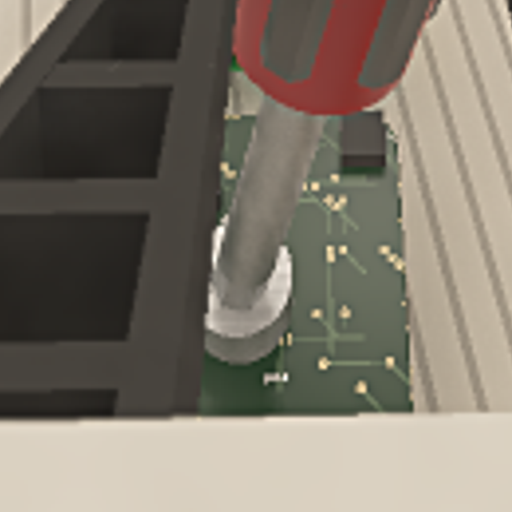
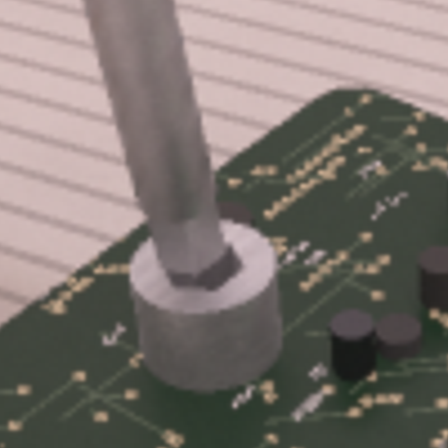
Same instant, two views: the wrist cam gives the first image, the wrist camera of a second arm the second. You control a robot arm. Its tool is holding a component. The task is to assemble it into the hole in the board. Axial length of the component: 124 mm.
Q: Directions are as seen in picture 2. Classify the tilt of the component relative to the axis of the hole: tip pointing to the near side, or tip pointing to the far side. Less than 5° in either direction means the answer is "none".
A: far side
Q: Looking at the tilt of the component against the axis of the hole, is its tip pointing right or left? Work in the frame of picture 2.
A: right
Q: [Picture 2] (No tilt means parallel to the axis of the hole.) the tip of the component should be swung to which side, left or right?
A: left
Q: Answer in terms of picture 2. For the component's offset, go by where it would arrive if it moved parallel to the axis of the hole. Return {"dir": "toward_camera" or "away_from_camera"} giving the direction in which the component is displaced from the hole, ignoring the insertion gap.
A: {"dir": "away_from_camera"}
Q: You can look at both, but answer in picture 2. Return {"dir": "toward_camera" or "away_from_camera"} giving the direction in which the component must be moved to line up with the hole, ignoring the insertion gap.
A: {"dir": "toward_camera"}
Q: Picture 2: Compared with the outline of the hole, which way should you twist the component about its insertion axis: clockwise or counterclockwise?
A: Twist it counterclockwise.
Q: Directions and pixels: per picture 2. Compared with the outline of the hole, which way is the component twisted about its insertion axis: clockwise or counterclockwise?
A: It's twisted clockwise.
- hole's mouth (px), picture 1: (239,276)
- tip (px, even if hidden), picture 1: (238,284)
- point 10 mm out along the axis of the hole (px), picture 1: (237,252)
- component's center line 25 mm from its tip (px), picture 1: (261,211)
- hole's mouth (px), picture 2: (202,265)
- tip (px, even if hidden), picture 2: (191,249)
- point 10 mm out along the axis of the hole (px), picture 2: (195,199)
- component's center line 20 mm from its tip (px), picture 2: (161,133)
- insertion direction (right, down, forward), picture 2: [0.06, 0.80, 0.59]
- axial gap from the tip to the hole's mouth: 0.16 cm
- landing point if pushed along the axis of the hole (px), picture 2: (192,260)
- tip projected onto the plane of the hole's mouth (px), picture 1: (239,288)
